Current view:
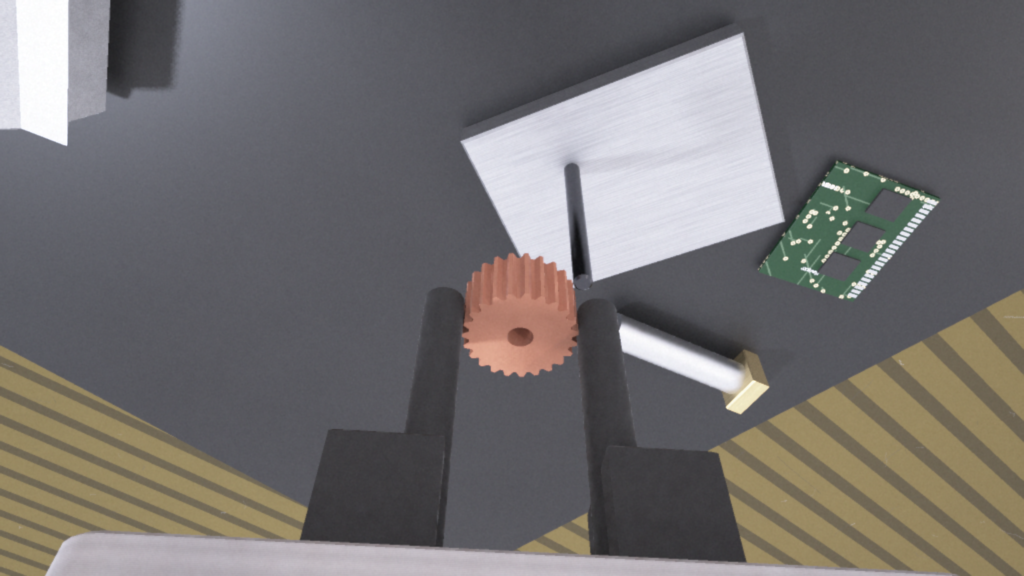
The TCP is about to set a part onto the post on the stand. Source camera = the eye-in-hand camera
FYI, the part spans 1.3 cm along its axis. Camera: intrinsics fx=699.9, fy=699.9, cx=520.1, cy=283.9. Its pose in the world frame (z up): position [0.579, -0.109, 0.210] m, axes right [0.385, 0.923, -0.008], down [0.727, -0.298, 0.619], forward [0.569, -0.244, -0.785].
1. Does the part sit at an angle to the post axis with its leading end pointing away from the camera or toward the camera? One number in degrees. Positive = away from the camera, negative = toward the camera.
-2
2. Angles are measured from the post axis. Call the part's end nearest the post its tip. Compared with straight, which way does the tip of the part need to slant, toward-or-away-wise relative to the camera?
Away from the camera
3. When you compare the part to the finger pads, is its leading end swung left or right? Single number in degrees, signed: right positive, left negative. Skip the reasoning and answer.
0
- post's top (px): (583, 283)
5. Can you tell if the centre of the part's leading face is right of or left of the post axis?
left
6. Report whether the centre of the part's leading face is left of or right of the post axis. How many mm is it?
left, 15.2 mm
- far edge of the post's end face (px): (583, 289)
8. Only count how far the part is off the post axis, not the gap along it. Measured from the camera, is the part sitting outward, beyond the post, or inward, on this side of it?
Inward
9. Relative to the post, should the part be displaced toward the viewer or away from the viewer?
Away from the viewer
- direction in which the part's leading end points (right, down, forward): [0.00, -0.65, 0.76]
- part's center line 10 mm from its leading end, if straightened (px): (519, 325)
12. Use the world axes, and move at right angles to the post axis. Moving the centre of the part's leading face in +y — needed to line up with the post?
yes
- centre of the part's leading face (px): (520, 295)
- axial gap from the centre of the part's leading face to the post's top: 17.0 mm
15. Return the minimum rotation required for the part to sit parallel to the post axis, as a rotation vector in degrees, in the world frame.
[0, -2, 0]
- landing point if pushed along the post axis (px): (520, 252)
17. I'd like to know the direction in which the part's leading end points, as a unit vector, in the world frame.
[-0.04, 0.01, -1.00]
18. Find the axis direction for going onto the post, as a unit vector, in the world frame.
[0.00, 0.00, -1.00]
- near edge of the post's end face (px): (583, 278)
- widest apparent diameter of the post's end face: 15 px
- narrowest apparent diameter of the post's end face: 12 px
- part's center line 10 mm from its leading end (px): (520, 326)
